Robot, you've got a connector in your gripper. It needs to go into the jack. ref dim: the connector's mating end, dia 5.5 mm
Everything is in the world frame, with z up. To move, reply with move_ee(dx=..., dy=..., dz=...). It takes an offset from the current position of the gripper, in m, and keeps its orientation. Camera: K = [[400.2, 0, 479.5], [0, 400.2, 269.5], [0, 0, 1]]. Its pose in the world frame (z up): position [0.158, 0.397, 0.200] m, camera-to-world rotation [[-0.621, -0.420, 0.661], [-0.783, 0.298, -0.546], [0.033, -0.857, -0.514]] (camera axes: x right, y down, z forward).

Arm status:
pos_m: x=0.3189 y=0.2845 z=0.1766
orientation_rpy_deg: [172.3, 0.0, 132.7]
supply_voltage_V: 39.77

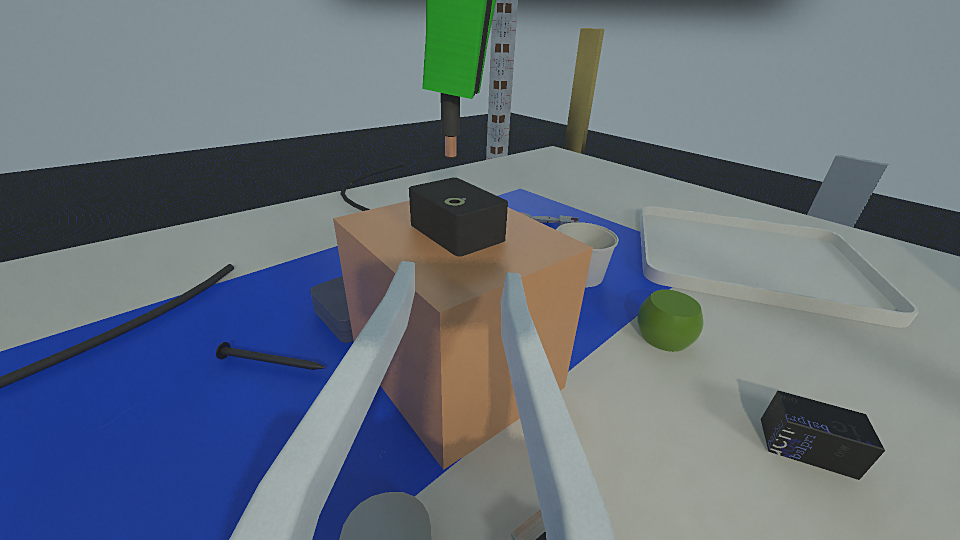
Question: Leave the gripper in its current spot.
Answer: move_ee(dx=0.0000, dy=0.0000, dz=0.0000)
